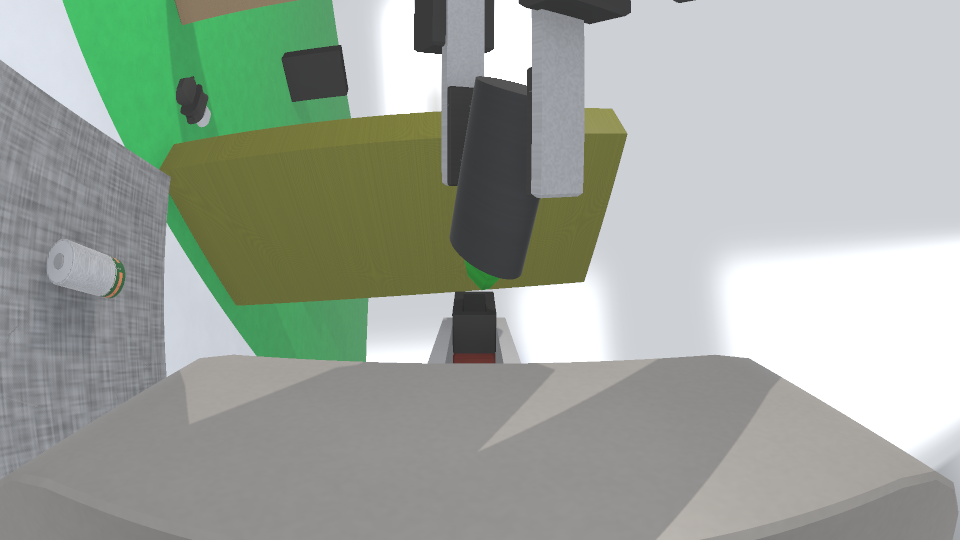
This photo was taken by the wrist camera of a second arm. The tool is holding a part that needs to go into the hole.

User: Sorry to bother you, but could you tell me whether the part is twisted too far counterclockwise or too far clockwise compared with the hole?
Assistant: Counterclockwise
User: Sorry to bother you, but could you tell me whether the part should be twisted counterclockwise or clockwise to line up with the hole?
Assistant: Clockwise
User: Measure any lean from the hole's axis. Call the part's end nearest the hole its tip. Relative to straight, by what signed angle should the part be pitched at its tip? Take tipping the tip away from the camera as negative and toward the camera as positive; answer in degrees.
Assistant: +15°
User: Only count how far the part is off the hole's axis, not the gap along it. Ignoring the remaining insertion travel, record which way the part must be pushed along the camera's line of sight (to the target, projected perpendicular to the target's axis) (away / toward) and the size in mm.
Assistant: Toward, 5 mm
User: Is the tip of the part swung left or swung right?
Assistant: It's swung left.
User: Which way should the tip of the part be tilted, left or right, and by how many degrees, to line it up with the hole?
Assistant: Right, 9 degrees
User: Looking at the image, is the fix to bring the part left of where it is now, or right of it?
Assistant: The fix is to bring it left.
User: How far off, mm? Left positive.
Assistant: -1 mm
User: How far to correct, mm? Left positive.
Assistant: 1 mm
